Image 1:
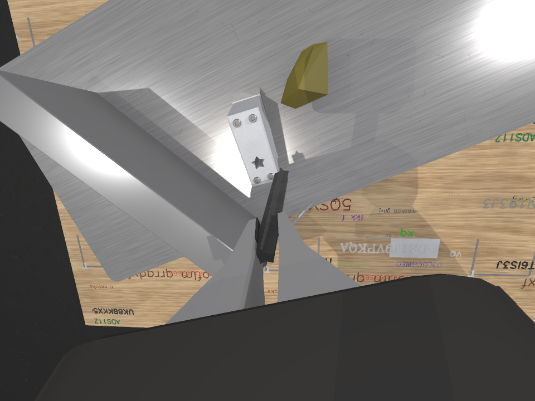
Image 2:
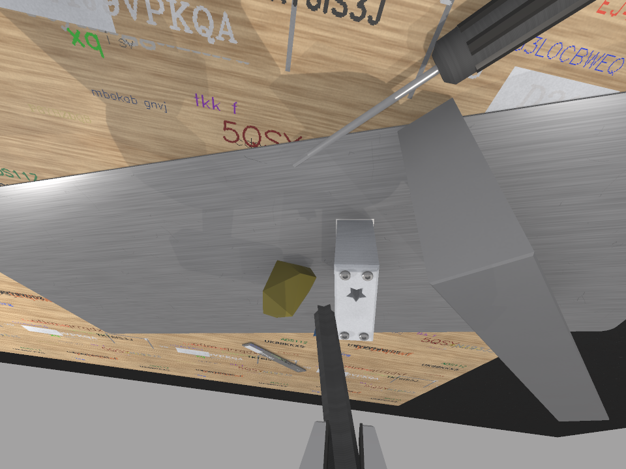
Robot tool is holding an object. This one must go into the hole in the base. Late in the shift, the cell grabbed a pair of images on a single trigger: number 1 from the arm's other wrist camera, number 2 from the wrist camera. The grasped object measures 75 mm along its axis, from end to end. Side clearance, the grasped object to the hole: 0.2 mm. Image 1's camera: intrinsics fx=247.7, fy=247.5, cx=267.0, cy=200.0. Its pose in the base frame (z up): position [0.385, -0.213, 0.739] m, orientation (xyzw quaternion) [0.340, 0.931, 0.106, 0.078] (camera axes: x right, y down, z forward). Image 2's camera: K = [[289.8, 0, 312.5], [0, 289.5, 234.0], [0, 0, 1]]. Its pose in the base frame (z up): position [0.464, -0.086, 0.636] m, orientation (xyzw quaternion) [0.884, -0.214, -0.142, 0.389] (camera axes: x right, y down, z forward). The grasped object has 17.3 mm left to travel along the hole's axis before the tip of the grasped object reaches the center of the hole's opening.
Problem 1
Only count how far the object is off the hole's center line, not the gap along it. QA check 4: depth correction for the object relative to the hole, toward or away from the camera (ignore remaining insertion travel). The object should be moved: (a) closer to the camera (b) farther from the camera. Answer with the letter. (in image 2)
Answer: b

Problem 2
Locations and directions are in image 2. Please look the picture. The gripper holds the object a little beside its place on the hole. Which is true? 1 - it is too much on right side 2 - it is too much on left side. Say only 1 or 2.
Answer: 2

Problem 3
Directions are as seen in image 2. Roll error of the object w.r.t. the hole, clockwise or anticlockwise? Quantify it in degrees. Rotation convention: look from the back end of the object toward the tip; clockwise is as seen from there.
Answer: 0°

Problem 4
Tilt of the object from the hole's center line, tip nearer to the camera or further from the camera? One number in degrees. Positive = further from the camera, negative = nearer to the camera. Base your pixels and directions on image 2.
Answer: 0

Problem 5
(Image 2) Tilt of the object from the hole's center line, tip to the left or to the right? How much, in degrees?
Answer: 10° left

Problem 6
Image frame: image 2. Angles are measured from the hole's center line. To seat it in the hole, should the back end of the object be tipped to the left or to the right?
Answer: left
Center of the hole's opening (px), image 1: (258, 163)
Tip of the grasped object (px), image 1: (282, 173)
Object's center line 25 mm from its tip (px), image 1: (278, 193)
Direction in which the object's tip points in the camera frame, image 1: [0.15, -0.55, 0.82]
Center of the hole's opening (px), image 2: (356, 294)
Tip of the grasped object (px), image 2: (324, 310)
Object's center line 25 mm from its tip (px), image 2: (330, 357)
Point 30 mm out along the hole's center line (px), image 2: (357, 342)
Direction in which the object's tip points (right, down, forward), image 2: [-0.07, -0.52, 0.85]
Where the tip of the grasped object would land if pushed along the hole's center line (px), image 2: (326, 285)
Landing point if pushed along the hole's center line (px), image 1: (280, 163)

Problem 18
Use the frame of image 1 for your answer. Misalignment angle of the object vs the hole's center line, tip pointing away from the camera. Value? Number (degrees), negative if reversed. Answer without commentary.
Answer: -2

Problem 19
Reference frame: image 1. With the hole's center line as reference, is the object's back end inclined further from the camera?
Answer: Yes

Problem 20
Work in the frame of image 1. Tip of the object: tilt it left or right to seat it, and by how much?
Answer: Left by 10°

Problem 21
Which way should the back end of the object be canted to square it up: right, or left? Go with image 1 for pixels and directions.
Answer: It should be canted right.
